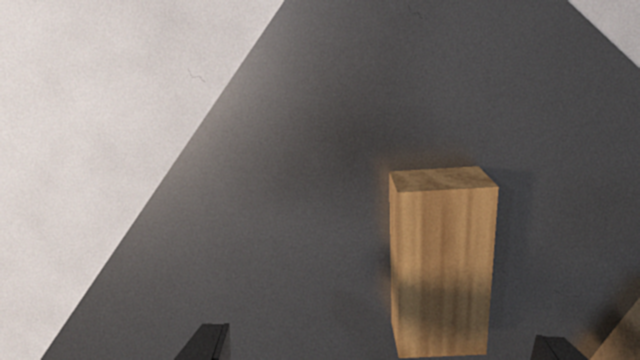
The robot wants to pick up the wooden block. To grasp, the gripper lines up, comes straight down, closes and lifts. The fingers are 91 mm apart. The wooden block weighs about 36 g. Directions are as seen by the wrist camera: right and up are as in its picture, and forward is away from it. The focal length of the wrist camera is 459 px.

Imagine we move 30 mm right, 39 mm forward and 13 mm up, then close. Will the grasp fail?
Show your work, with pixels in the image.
Open fingertips: (328, 271) and (562, 280)
Their height above the table: 20 mm
Way in: clear.
The fingers overlap it by 3 mm from their tips.
Width at the pads: 36 mm
Once gripped, the pads press on it about 5° from head-on.
Weight: about 36 g
Center of mass: (438, 263), 0 mm horizontally from the middle of where it's gripped
The pads can hold that.
Answer: No
